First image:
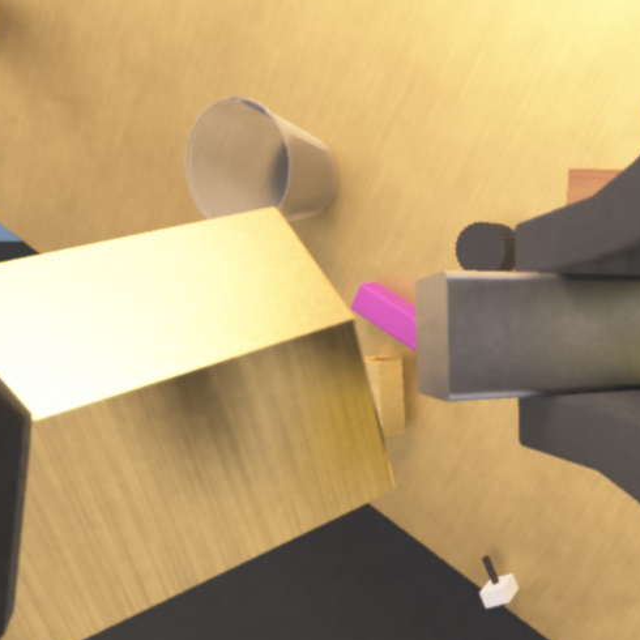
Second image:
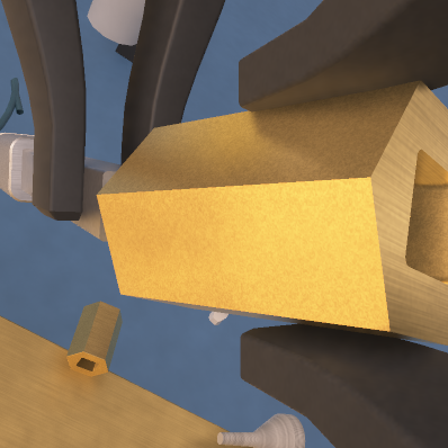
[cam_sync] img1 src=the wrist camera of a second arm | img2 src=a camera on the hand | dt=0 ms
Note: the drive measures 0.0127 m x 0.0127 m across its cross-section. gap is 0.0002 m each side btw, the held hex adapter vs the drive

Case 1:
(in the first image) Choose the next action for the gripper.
Swing the held hex adapter's rear end 17.2° up in the image and 9.6° away from the camera, pivoting on its leading end. Roll it 14.9° counterclockwise, as seen from its rear end. Move the held hex adapter 2.7 mm up in the image and 0.8 mm toward the camera. Then push it straight on.

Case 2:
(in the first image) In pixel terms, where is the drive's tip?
(430, 336)

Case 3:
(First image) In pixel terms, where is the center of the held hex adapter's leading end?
(319, 366)

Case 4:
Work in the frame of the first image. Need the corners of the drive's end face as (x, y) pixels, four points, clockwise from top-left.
(414, 280), (446, 269), (449, 402), (417, 392)

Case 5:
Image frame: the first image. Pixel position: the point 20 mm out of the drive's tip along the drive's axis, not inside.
(220, 340)

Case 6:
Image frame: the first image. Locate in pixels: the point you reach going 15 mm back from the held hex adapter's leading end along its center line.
(155, 423)

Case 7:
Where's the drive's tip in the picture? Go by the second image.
(134, 207)

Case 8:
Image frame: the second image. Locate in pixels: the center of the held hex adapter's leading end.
(172, 221)

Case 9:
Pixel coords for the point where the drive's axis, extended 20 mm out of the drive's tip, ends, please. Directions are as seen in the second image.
(180, 225)

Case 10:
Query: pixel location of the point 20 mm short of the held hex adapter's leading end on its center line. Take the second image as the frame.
(264, 221)

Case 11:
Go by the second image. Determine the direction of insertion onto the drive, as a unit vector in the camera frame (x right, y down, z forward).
[-0.51, -0.19, 0.84]

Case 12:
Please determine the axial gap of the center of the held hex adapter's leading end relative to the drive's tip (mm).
11.1

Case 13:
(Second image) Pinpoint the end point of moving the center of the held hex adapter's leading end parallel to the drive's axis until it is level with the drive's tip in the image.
(148, 212)

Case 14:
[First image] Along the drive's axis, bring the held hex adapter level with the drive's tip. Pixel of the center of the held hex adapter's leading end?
(429, 362)
